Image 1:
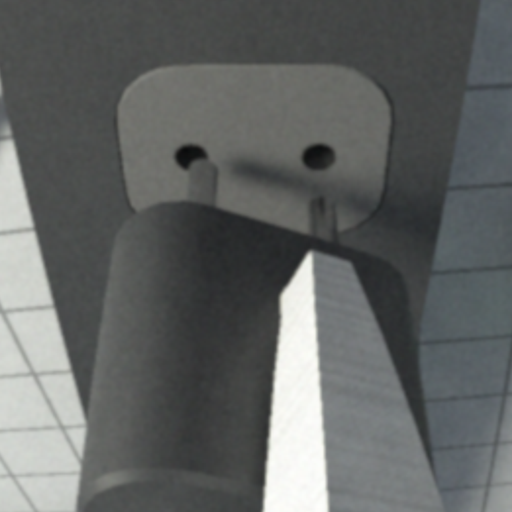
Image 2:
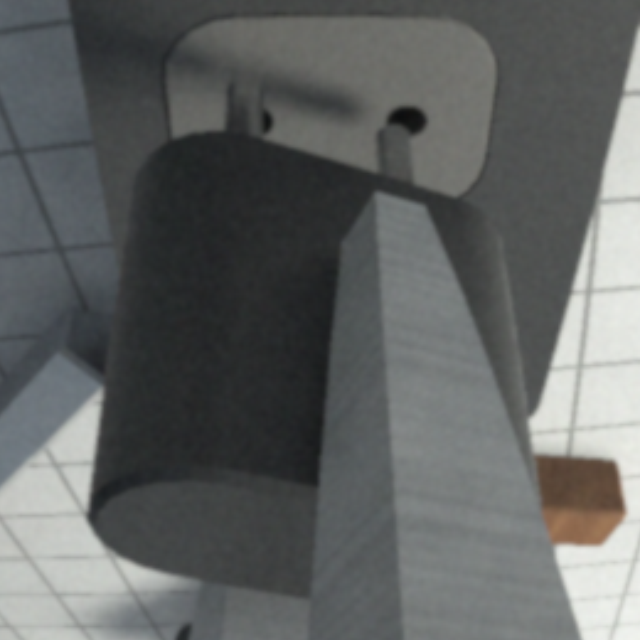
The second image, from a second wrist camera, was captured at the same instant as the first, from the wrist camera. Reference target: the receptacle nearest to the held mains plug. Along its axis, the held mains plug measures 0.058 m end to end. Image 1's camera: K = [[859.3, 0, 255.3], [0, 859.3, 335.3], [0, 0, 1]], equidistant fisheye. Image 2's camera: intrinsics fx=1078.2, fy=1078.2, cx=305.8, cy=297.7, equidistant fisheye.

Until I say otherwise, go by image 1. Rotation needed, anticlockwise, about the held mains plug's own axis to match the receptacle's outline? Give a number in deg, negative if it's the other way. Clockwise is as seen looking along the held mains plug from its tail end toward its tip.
+22
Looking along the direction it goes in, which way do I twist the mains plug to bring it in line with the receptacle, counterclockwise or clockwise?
Twist it 22° counterclockwise.
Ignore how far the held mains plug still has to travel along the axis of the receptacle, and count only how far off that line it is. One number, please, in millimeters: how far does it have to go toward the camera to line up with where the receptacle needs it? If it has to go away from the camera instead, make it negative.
+4 mm
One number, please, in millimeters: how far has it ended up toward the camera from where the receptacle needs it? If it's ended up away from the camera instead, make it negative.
-4 mm
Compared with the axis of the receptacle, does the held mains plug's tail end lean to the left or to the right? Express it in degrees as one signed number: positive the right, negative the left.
0
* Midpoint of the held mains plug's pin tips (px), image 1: (263,187)
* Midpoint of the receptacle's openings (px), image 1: (255,157)
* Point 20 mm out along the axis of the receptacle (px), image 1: (254,249)
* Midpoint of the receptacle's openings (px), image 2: (329,121)
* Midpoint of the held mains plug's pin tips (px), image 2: (320,113)
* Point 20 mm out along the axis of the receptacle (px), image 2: (332,238)
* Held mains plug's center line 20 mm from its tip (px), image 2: (321,233)
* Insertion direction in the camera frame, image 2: [0.00, -0.76, 0.65]
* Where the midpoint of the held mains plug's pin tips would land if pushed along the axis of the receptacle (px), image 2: (319,98)
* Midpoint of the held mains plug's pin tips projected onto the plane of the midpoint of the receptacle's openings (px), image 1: (263,175)
